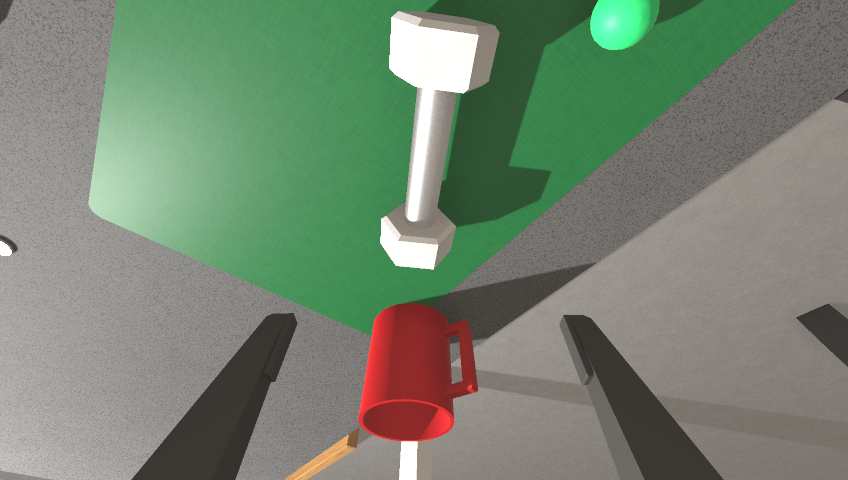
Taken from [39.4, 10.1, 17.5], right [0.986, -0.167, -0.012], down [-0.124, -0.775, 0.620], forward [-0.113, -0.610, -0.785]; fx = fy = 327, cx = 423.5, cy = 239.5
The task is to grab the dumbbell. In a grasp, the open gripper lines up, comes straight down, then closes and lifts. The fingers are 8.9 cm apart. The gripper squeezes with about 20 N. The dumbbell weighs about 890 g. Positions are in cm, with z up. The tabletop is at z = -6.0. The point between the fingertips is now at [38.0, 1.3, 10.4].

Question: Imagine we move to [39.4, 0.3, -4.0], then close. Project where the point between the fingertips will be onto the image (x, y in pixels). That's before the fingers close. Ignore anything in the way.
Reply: [449, 157]

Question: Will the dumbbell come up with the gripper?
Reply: Yes.
